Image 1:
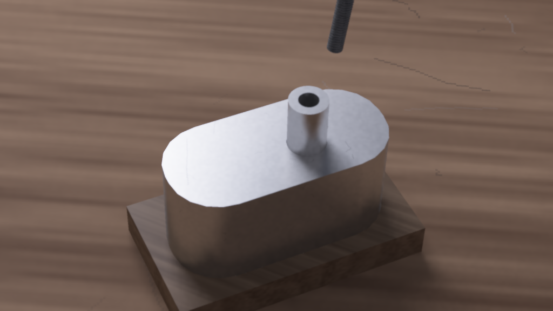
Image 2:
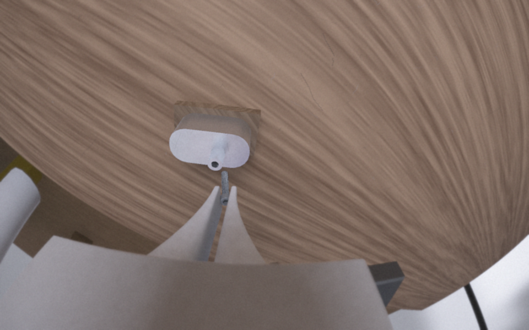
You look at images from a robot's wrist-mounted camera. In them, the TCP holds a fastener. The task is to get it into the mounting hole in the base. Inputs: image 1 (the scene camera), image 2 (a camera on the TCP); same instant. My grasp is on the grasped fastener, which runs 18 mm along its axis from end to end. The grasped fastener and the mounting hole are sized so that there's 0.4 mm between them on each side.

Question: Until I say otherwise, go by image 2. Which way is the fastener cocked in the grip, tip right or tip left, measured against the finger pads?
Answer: Left
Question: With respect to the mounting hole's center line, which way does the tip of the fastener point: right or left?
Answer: Left
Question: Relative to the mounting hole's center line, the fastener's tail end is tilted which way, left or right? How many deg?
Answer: Right, 9 deg
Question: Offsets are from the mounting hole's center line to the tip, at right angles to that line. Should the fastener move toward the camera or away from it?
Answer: away
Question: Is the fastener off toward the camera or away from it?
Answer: toward
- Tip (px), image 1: (334, 48)
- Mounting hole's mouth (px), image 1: (308, 100)
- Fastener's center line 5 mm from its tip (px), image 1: (339, 25)
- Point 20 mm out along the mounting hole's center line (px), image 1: (313, 13)
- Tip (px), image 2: (224, 173)
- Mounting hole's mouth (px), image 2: (214, 164)
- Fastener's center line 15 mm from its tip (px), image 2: (225, 196)
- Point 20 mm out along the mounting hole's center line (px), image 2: (207, 192)
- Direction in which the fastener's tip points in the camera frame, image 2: [-0.17, -0.59, 0.79]
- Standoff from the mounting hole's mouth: 8.4 mm
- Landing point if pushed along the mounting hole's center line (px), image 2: (226, 162)
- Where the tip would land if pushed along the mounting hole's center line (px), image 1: (332, 83)
